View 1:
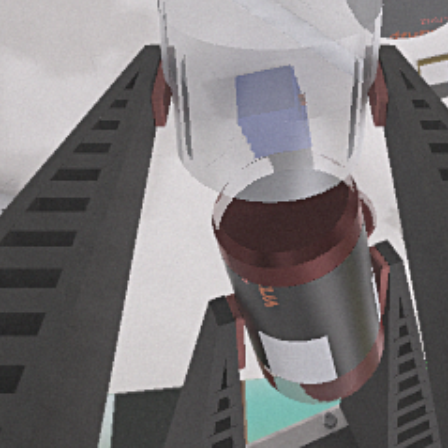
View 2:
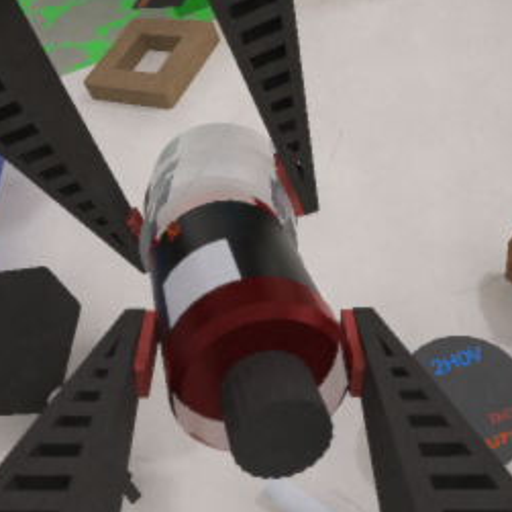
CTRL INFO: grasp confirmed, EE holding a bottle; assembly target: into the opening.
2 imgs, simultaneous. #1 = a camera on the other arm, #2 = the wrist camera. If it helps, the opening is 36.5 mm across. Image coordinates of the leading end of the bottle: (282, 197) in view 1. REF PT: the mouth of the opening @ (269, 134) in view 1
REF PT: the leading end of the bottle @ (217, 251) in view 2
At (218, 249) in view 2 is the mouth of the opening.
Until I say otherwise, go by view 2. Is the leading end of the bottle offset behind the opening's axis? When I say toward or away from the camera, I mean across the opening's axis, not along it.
No

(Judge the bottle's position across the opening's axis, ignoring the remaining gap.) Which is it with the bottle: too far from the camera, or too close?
Too close to the camera, 6.4 mm.

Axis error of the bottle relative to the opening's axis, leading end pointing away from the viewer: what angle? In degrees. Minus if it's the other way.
+3.2

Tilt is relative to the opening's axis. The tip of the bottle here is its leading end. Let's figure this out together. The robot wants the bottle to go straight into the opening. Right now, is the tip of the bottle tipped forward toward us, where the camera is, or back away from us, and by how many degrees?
Back away from us, 3.2 degrees.

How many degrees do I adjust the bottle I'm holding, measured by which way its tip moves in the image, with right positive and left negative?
11.3°

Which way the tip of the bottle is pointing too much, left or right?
It points too much to the left.
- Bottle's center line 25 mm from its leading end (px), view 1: (302, 274)
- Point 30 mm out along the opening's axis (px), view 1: (269, 237)
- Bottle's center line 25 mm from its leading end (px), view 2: (237, 309)
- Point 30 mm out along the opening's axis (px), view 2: (213, 319)
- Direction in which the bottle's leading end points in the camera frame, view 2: [-0.19, -0.47, 0.86]
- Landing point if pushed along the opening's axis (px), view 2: (219, 227)
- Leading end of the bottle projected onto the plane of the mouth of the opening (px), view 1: (283, 152)
